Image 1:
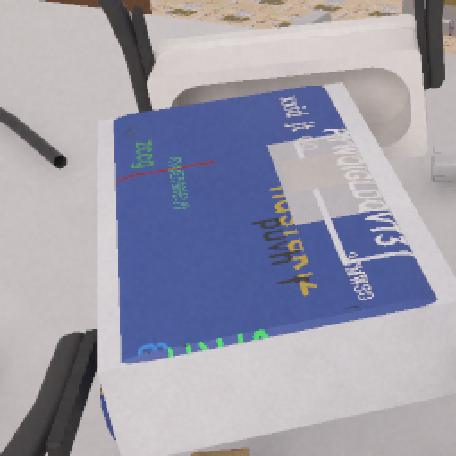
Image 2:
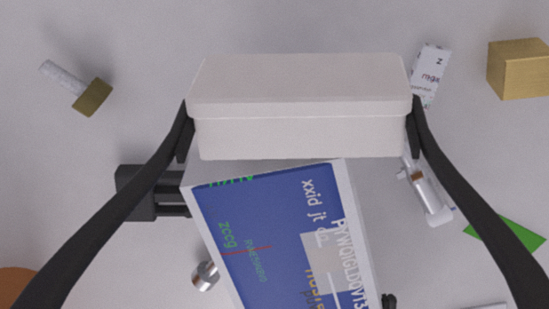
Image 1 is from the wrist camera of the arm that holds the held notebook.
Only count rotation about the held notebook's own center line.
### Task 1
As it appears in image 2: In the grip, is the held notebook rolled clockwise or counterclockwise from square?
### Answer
clockwise

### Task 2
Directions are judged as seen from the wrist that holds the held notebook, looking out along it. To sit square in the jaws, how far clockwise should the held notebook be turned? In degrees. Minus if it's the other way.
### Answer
5

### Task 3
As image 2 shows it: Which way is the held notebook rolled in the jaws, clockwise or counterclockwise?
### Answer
clockwise

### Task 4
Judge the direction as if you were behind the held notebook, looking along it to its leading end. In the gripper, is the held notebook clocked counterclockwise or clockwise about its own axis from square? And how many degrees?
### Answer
counterclockwise, 5°
